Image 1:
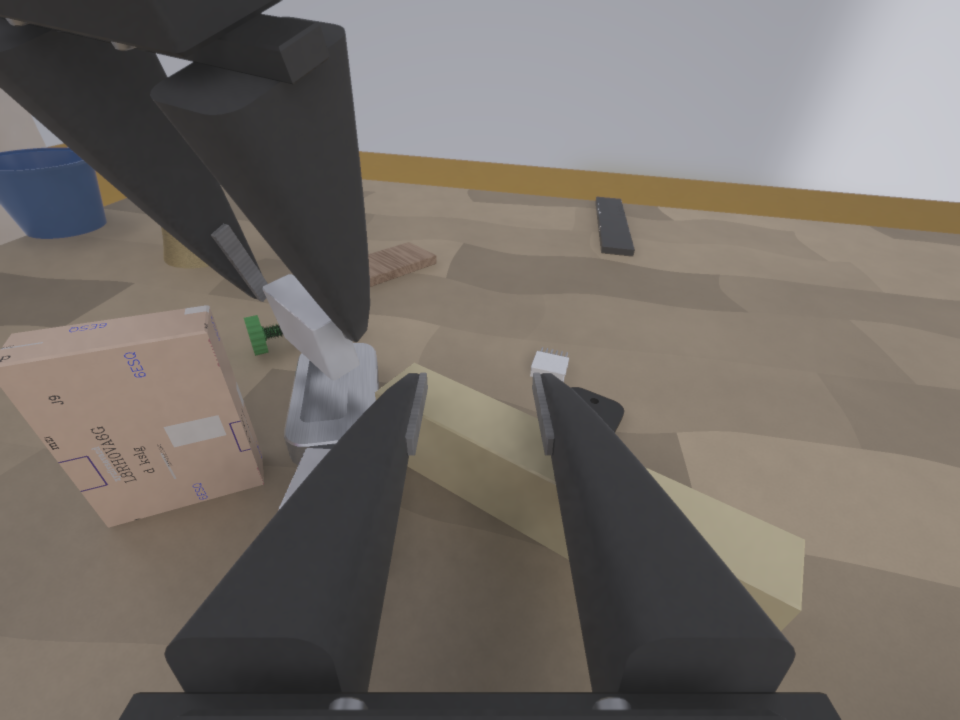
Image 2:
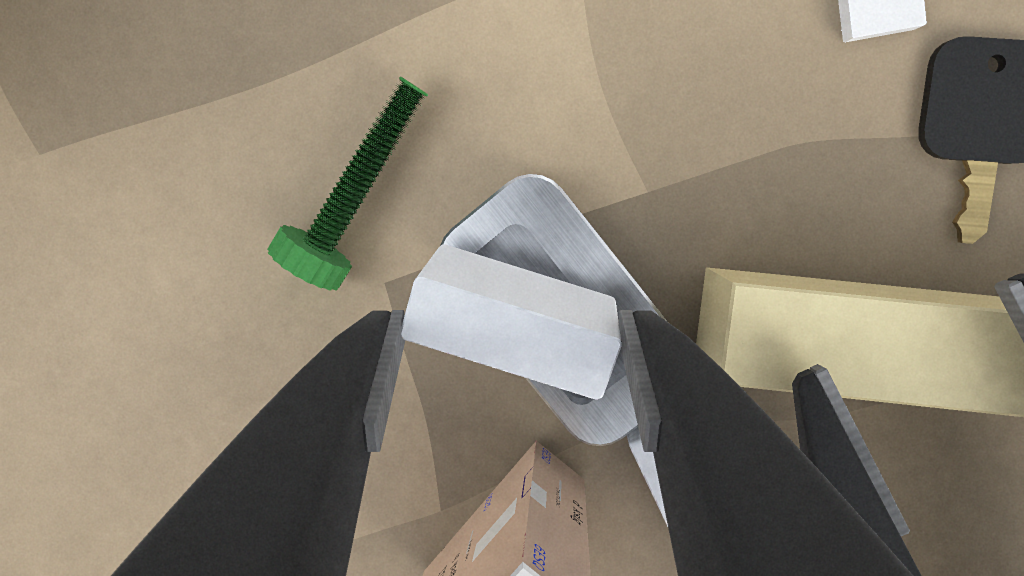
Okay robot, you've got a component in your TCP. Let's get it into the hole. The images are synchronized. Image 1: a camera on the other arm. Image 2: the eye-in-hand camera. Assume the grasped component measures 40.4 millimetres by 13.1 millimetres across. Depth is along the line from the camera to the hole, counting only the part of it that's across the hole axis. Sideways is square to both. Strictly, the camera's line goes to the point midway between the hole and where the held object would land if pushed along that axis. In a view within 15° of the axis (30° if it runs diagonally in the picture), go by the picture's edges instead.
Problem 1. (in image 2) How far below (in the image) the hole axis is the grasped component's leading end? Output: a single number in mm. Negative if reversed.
-5.9
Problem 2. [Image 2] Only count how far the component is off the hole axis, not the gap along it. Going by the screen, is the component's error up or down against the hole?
The error is up on the screen.
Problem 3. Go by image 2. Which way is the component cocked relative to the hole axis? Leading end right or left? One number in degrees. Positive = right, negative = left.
+1.1
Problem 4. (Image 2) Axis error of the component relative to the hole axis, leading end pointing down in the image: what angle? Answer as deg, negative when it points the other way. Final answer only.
-9.3
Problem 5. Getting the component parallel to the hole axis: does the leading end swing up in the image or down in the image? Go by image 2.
Down
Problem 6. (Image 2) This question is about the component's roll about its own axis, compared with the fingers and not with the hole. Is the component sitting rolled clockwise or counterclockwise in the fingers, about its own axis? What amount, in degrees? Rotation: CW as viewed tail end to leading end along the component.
Clockwise, 16.7°
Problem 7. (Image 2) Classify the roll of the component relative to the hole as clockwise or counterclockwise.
Counterclockwise
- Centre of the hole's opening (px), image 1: (326, 384)
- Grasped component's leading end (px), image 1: (321, 350)
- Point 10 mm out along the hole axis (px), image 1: (323, 365)
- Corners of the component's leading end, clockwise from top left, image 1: (284, 337), (310, 322), (361, 364), (333, 382)
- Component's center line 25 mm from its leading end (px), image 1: (302, 302)
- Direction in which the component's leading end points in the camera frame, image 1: [0.05, 0.72, 0.70]
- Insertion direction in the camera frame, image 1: [-0.04, 0.80, 0.59]
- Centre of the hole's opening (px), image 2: (549, 315)
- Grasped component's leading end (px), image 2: (520, 297)
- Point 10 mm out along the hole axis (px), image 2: (548, 322)
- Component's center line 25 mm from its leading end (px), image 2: (510, 336)
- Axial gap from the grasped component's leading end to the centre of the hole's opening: 11.7 mm
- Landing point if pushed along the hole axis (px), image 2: (523, 290)
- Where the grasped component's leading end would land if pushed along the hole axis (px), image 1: (325, 372)
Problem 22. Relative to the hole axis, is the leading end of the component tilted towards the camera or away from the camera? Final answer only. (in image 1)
Away
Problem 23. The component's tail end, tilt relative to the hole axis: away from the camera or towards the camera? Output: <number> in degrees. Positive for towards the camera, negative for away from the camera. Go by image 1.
+5.3
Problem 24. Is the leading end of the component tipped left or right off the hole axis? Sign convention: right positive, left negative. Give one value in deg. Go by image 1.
+7.8
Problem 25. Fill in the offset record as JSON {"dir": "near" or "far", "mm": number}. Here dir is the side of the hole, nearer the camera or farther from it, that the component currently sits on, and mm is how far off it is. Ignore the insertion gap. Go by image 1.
{"dir": "far", "mm": 8.5}
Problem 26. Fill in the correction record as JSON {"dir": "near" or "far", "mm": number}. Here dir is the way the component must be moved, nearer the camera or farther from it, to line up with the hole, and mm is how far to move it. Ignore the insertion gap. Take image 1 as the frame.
{"dir": "near", "mm": 8.5}
